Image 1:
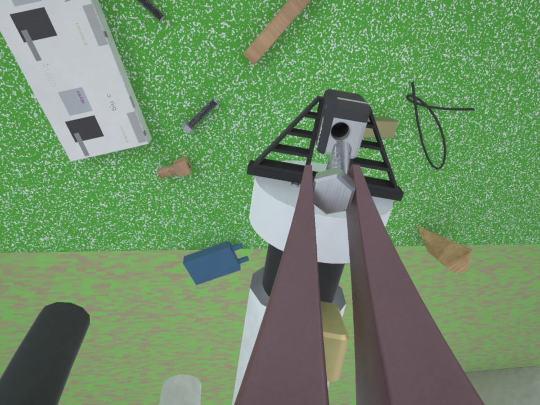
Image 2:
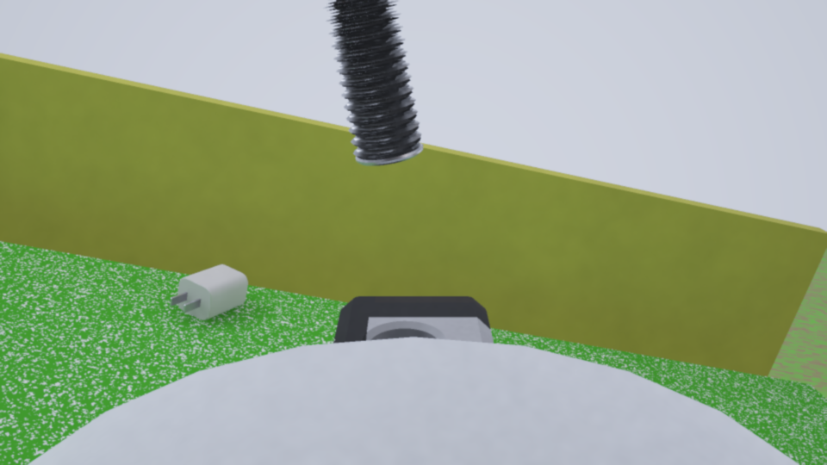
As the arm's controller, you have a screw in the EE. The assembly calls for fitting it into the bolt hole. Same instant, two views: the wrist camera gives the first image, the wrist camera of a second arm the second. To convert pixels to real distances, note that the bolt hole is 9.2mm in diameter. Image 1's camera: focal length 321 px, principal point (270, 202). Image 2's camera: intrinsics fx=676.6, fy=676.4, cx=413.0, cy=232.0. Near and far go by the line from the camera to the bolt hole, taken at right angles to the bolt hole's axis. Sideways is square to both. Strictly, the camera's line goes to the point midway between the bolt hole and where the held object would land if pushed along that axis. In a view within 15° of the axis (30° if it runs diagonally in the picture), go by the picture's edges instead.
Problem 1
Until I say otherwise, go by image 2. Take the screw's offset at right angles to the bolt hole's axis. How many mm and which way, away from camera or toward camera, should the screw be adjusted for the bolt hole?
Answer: 0.9 mm away from the camera.
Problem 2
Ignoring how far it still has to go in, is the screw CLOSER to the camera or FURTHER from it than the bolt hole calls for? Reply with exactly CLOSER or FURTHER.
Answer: CLOSER
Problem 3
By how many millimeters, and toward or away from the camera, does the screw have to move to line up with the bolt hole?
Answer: 0.9 mm away from the camera.
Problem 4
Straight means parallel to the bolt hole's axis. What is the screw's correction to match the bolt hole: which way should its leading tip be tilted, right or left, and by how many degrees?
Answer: Left, 10 degrees
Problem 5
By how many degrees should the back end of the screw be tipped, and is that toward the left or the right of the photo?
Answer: 10°, toward the right.
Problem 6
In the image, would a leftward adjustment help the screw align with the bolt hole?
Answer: No
